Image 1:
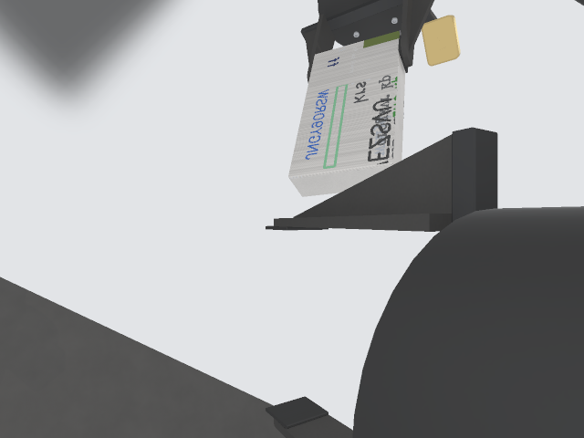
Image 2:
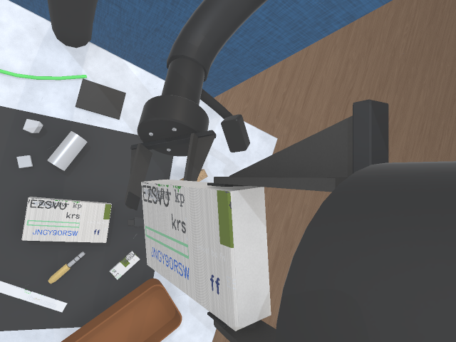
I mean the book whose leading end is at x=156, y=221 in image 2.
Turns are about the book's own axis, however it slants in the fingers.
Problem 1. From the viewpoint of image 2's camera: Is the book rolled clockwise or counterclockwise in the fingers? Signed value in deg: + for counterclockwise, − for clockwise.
4
